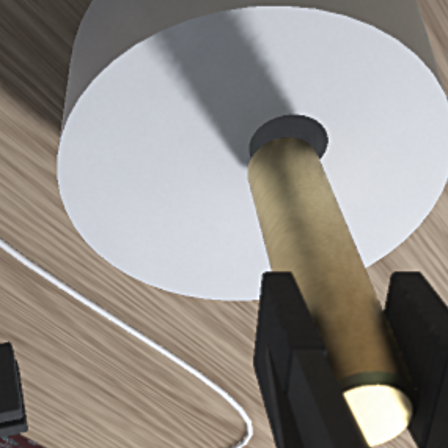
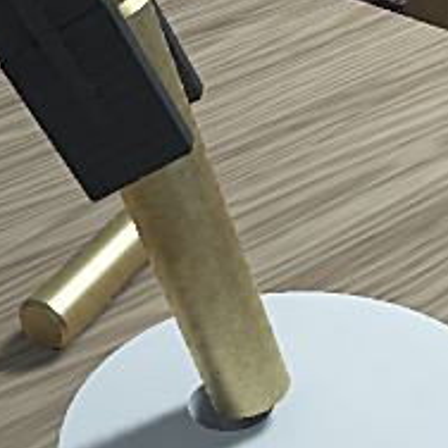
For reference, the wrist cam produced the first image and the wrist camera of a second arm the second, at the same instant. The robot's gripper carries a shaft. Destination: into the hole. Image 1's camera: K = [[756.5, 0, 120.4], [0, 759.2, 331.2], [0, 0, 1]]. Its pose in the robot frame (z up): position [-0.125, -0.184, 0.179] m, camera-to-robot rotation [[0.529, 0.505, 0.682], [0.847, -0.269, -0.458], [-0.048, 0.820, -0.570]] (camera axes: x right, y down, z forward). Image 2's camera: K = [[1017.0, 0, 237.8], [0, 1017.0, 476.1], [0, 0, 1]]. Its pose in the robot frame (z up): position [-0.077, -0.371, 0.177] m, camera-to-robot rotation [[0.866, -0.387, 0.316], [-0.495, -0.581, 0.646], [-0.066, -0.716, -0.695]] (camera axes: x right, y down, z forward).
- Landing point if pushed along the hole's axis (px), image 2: (254, 404)
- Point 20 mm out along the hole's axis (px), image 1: (295, 207)
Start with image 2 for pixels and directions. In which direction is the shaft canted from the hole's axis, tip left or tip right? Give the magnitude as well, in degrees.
15 degrees right
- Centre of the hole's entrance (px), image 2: (231, 402)
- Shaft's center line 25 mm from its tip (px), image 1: (300, 222)
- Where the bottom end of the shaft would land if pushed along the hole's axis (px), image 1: (281, 161)
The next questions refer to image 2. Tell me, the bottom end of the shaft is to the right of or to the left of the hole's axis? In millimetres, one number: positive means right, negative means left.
4.8
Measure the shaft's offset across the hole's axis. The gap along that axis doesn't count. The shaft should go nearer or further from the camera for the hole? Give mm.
Further, 1.2 mm.
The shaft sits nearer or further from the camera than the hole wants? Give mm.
Nearer, 1.2 mm.
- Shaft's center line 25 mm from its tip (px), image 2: (214, 299)
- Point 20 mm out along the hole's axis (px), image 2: (224, 325)
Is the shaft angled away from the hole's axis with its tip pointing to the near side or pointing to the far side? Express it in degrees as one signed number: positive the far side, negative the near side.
-4
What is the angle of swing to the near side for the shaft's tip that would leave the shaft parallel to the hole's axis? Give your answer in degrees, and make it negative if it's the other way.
-4
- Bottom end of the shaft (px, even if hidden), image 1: (282, 167)
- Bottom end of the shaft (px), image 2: (253, 396)
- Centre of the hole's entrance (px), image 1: (288, 145)
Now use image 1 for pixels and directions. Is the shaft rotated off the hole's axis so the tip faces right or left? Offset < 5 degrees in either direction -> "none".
Left
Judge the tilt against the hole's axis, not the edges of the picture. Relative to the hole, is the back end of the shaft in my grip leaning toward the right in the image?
Yes
